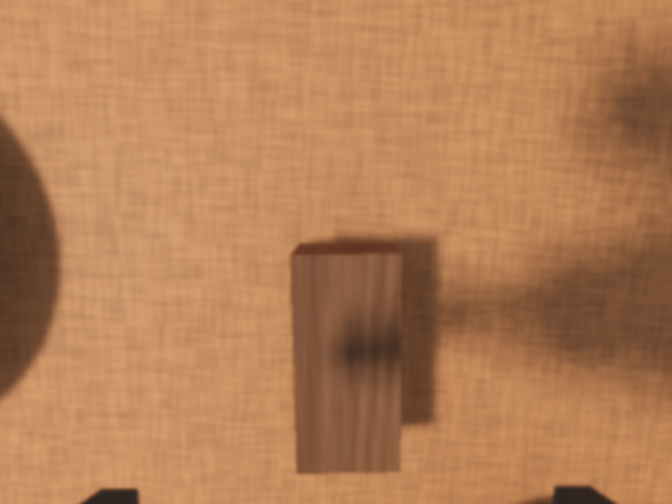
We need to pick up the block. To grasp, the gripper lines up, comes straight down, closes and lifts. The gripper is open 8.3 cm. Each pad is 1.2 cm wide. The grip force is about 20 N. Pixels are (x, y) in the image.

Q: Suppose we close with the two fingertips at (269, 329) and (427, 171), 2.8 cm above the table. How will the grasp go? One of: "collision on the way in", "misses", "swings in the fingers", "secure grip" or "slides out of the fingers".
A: slides out of the fingers
